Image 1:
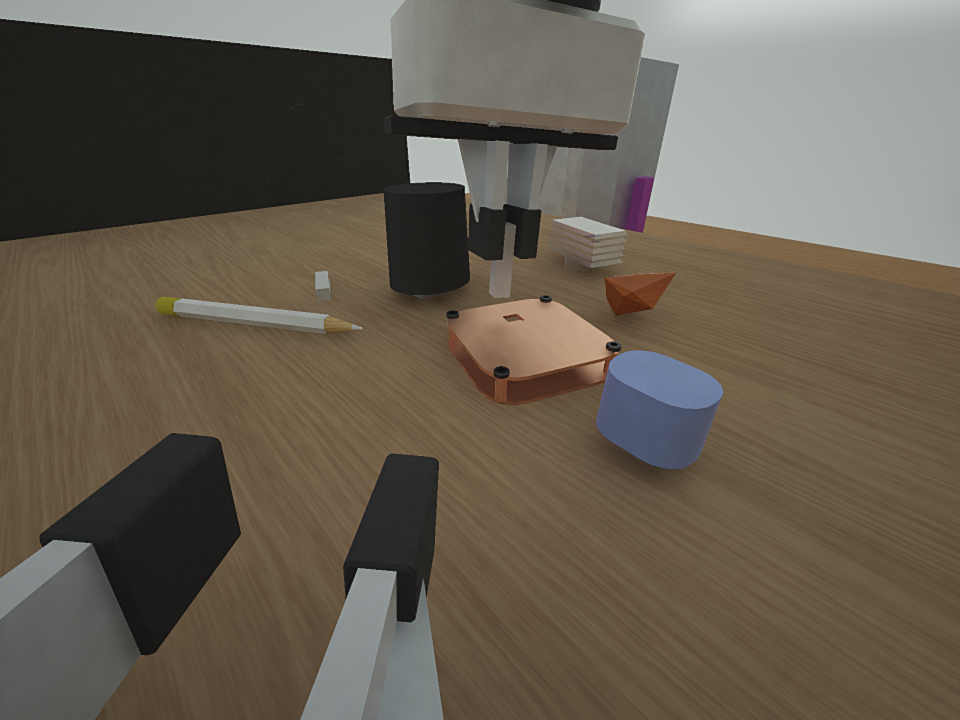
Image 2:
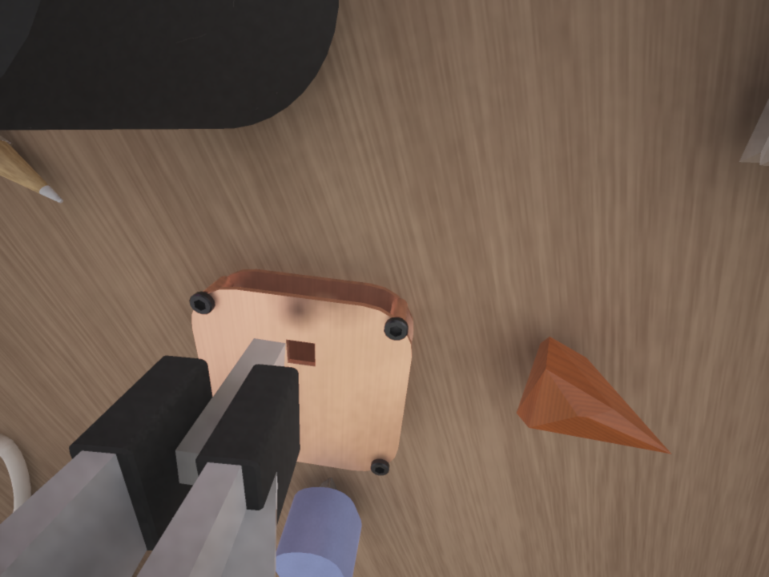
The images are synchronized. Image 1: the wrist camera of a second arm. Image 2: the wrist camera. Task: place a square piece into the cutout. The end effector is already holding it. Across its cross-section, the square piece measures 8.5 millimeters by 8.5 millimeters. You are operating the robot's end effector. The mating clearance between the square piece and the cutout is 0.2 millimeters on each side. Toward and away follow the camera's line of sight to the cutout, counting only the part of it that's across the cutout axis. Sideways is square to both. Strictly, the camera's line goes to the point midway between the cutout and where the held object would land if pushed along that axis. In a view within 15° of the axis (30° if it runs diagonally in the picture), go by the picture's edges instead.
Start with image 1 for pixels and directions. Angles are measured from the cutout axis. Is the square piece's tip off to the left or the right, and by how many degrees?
The left, 2°

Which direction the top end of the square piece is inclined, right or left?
It is inclined to the right.

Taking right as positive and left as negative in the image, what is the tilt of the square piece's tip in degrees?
-2°

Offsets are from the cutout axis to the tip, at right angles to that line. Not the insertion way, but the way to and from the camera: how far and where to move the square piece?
4.4 mm closer to the camera

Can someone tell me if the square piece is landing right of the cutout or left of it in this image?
It's landing left of it.

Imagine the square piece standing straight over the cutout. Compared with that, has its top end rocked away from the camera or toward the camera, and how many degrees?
Away from the camera, 5 degrees.

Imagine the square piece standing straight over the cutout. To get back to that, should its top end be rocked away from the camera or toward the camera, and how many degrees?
Toward the camera, 5 degrees.
